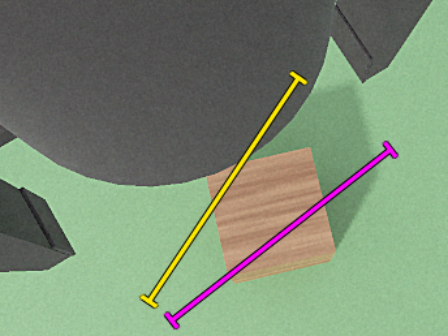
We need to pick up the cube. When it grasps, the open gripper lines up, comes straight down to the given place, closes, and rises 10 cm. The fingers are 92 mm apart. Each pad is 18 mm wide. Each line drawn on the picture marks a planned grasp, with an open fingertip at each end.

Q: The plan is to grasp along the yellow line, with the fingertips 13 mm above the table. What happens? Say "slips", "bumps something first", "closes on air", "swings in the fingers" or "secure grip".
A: slips
